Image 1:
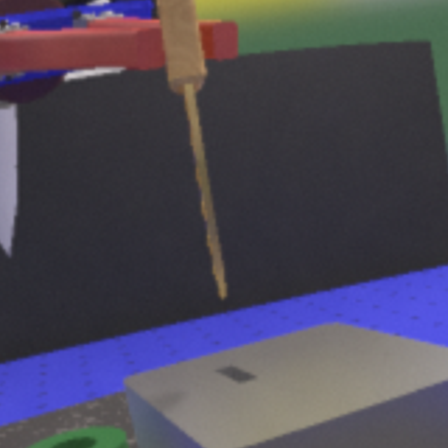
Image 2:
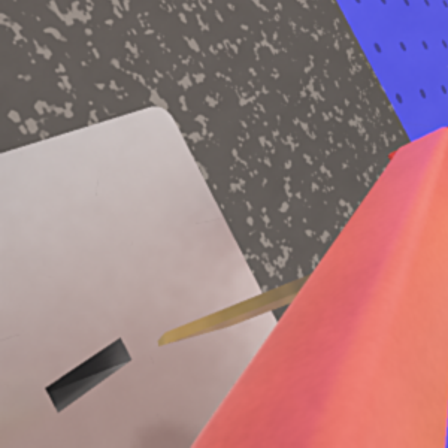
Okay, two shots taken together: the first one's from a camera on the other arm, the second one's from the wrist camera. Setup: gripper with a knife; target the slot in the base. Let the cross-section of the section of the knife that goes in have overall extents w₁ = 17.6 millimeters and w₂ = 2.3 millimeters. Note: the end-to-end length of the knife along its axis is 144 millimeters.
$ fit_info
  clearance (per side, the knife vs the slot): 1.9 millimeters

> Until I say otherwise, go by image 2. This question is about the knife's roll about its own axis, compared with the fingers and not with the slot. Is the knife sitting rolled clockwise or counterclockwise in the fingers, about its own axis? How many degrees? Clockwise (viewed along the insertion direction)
Clockwise, 27°
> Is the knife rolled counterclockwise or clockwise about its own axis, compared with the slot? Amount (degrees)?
Clockwise, 17°
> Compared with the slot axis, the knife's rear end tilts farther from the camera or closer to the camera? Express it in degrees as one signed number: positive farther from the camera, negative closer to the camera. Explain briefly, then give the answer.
If it were straight, the knife would be seen about 42° from end-on
It's seen about 42° from end-on
Its rear end leans 42 - 42 = 0°
=> 0
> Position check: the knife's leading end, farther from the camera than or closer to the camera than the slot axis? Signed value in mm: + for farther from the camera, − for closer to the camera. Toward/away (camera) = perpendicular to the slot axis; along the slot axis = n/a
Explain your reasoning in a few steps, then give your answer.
Image 2: tip at x=172, y=339, slot at x=91, y=373
Image 1: tip at x=222, y=295, slot at x=235, y=373
Let g be the gap along the axis, d the offset away from image 2's camera, and s the offset downward in image 2
s ≈ -0.2 mm
In image 2 it looks 16.2 mm out along the axis: 0.61 g + 0.79 d = 16.2
In image 1 it looks 23.1 mm out along the axis: 0.97 g - 0.25 d - 0.03 s = 23.1
Solving: g = 24.3 mm, d = 1.8 mm
=> 1.8
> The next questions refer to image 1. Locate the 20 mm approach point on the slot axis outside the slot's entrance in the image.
x=223, y=309
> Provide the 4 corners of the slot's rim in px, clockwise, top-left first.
x=214, y=370, x=231, y=365, x=258, y=377, x=239, y=383
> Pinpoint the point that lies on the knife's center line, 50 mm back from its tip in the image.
x=194, y=125
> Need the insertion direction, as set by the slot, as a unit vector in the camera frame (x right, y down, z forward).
[0.15, 0.96, 0.23]
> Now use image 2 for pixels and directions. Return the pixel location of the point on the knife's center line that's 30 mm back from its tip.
x=277, y=298
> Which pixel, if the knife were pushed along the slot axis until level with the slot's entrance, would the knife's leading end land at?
x=97, y=369
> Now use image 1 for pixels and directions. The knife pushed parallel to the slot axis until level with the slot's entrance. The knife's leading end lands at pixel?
x=237, y=375
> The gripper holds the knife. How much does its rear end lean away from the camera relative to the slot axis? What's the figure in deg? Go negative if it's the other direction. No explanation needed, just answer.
0
